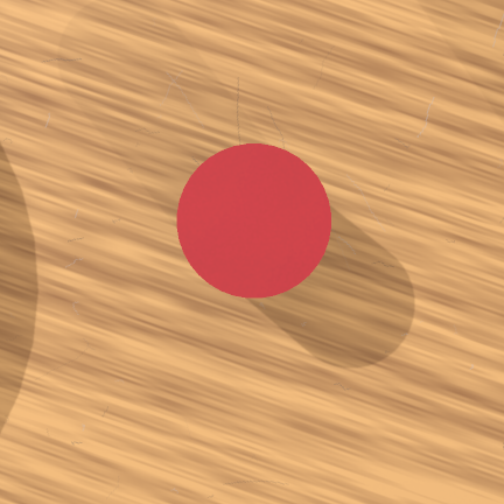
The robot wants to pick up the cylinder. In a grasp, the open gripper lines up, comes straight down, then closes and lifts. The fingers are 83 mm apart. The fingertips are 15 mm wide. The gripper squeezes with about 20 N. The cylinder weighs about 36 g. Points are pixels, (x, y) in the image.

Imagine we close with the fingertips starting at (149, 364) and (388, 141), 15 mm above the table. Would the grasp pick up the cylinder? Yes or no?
Yes
